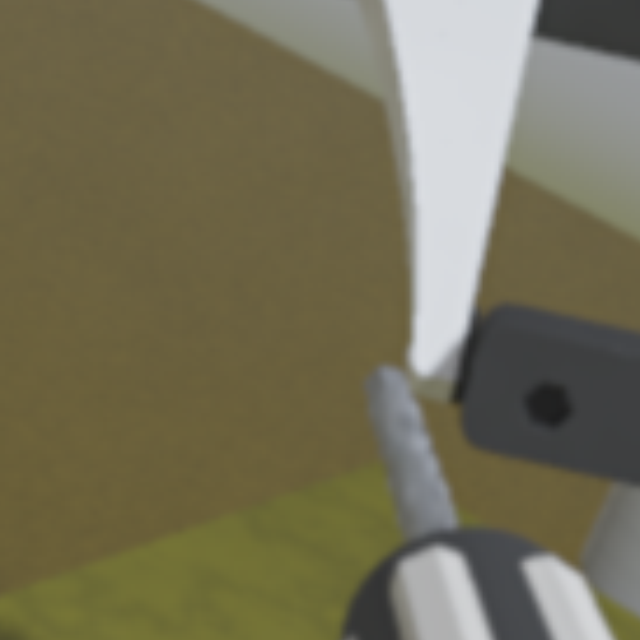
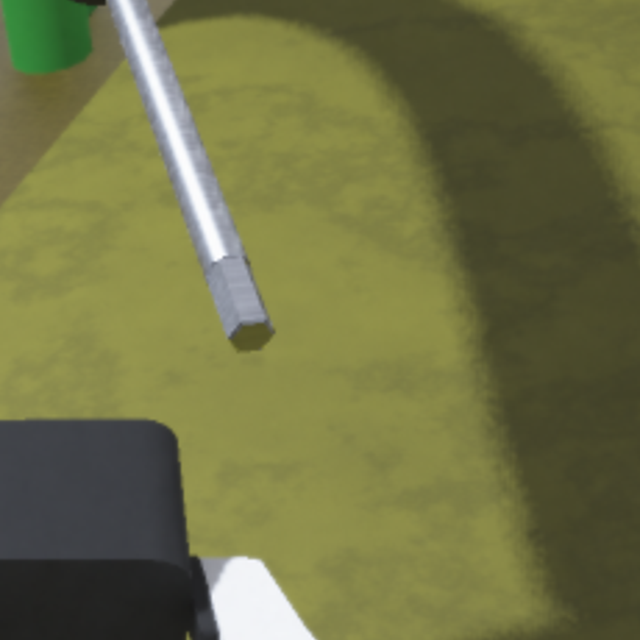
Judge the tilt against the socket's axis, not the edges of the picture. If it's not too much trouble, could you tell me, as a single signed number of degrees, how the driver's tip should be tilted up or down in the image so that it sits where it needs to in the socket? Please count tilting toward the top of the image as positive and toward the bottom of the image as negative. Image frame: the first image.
-2°
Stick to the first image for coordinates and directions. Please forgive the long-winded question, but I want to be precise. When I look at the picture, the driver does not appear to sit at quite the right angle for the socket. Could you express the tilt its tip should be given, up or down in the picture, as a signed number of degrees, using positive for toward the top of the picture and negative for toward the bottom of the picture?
-2°
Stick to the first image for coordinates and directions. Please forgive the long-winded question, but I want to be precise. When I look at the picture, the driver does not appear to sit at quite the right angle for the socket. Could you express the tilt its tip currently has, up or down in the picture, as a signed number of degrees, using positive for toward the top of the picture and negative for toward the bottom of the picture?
+2°
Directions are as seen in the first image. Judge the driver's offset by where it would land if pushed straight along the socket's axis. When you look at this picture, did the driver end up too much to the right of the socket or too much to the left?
left
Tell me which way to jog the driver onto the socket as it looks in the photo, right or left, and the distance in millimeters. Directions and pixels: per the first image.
Right, 16.8 millimeters
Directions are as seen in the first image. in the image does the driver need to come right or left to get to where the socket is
right
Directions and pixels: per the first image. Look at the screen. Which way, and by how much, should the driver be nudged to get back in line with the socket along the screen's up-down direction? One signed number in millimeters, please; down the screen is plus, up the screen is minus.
+5.6 mm
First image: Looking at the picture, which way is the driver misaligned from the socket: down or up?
Up
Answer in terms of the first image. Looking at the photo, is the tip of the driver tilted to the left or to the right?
To the left.
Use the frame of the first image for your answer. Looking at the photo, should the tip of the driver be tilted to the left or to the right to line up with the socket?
To the right.
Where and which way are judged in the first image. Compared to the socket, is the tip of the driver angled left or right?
Left.
